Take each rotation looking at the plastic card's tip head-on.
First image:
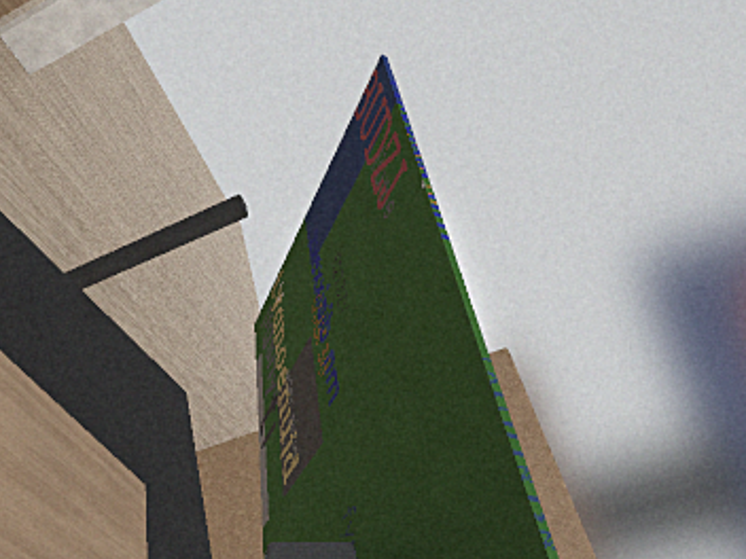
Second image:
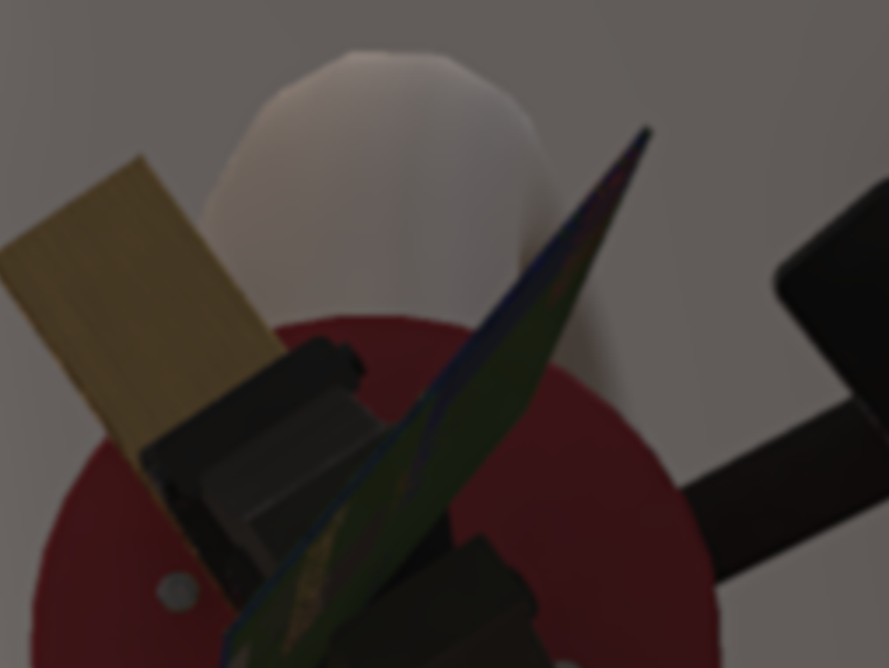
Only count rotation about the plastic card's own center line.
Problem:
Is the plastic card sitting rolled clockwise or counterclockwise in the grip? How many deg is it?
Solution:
17° counterclockwise
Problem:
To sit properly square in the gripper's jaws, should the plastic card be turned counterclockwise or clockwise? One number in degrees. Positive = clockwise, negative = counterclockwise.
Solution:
17
